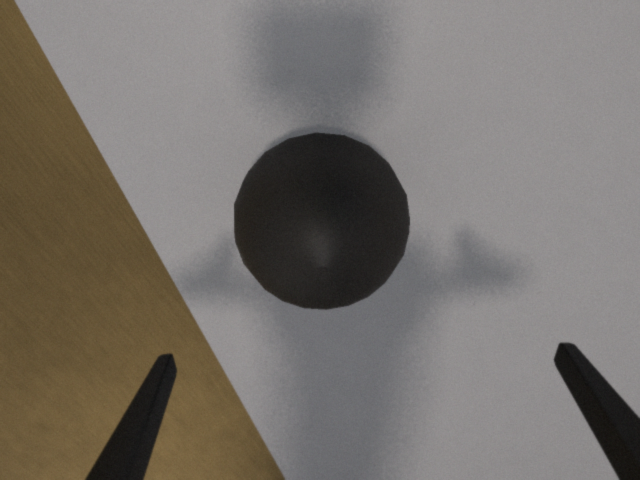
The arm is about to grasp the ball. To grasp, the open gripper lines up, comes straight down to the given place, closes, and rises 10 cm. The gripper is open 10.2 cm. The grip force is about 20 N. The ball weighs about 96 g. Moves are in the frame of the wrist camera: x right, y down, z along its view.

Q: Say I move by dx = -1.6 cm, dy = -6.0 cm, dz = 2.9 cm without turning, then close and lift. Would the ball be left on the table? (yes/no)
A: yes
